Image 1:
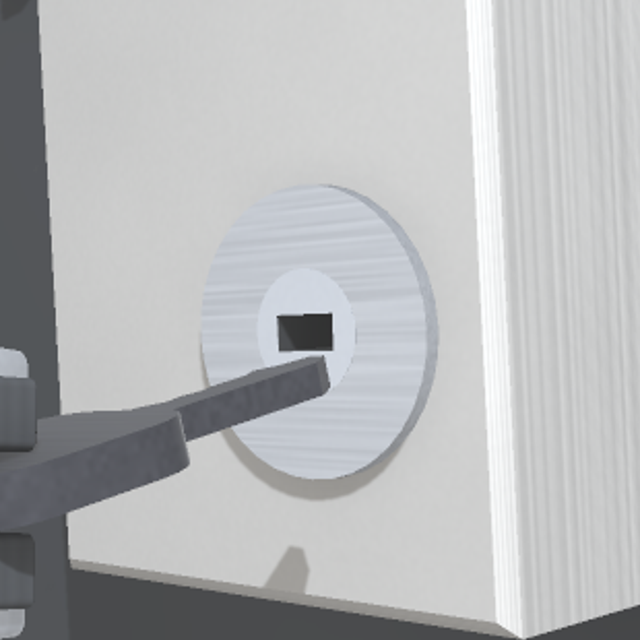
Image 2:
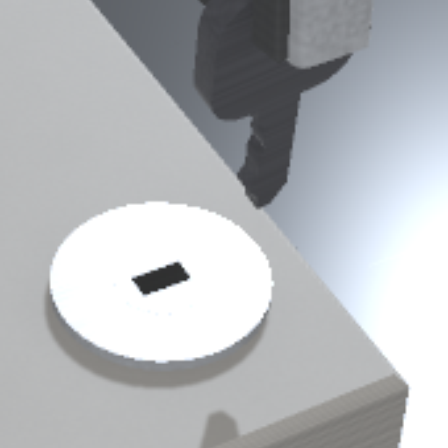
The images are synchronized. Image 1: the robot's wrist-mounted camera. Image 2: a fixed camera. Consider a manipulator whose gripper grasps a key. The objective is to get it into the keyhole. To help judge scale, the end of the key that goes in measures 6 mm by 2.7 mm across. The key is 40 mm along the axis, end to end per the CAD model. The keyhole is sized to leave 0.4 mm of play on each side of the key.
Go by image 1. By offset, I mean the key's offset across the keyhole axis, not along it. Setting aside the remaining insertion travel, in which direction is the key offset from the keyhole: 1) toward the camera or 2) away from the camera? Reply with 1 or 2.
1
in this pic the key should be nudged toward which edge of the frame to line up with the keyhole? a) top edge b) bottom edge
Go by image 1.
a
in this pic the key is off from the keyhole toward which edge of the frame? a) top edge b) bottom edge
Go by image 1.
b
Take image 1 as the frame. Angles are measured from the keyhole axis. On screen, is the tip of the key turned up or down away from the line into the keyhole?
up
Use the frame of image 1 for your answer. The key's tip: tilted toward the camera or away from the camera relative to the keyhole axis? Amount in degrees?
Toward, 5°
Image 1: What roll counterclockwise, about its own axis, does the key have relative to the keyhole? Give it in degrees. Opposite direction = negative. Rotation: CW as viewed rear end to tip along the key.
3
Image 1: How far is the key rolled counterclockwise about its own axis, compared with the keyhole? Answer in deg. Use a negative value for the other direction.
3
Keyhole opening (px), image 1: (305, 332)
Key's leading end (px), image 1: (319, 371)
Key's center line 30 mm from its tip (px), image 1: (26, 468)
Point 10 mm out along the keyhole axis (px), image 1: (229, 338)
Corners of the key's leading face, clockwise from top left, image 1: (308, 356), (324, 355), (330, 387), (315, 388)
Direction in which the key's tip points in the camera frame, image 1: [0.82, -0.23, 0.53]
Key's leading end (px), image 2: (257, 198)
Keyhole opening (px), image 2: (161, 278)
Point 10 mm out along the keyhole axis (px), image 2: (164, 219)
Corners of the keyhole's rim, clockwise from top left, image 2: (130, 278), (178, 261), (192, 278), (143, 296)
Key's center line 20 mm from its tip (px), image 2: (272, 91)
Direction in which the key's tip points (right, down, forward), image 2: [-0.07, 0.63, 0.77]
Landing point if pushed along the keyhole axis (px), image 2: (251, 264)
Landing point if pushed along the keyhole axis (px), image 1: (405, 362)
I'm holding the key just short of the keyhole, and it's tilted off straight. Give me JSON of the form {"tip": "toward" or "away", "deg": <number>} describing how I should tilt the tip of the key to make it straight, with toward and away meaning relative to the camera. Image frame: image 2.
{"tip": "toward", "deg": 10}
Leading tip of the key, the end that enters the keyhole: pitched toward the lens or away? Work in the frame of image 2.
Away
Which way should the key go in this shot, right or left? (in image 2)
It should go left.
